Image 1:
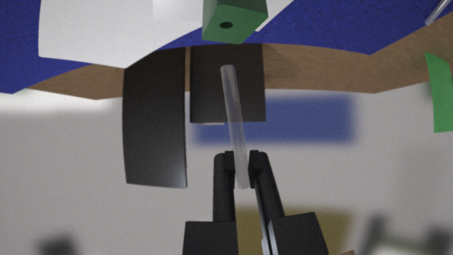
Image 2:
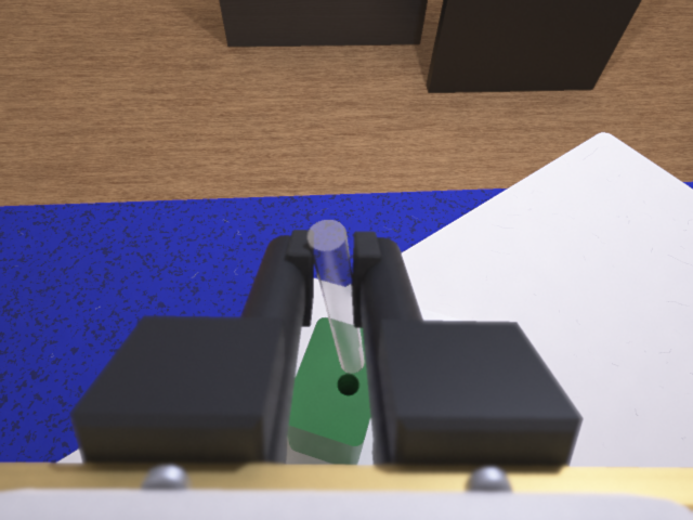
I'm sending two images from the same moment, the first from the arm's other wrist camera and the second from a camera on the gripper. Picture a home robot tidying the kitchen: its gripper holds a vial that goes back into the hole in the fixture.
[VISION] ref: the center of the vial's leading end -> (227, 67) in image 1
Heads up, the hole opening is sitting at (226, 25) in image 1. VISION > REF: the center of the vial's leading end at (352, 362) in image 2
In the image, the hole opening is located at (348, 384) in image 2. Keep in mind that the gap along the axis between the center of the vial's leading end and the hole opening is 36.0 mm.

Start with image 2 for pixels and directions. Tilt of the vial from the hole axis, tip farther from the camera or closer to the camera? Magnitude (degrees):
farther, 1°
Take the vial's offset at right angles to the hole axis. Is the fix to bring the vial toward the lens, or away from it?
Away from the lens, 3.7 mm.
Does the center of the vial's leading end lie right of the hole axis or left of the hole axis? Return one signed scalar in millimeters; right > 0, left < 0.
0.7
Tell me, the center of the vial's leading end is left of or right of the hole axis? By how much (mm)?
right, 0.7 mm
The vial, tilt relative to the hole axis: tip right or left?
right
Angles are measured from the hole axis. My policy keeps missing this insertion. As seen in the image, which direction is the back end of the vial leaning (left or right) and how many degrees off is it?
Left, 7 degrees
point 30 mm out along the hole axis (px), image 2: (350, 359)
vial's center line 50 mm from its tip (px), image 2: (340, 300)
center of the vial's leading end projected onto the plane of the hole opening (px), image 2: (348, 392)
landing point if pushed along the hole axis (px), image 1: (226, 22)
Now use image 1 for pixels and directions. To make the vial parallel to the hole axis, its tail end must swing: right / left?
left
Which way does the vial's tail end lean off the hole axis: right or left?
right
